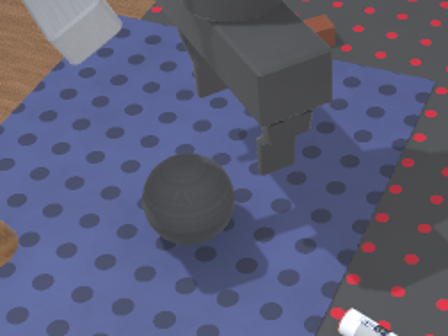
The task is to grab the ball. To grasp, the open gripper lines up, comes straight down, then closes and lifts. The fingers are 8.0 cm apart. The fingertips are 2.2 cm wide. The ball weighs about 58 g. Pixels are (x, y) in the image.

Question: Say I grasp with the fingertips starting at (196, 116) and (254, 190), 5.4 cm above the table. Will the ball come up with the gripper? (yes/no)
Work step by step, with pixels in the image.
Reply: Way in: clear.
Between the pads: nothing. They close 0.2 cm short of it.
Answer: no
